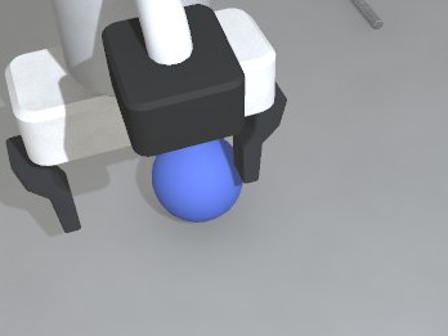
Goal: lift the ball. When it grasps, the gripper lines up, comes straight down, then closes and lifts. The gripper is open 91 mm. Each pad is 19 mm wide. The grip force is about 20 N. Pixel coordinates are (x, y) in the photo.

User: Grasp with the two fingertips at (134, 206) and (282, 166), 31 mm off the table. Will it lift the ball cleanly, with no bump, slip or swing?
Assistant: Yes.
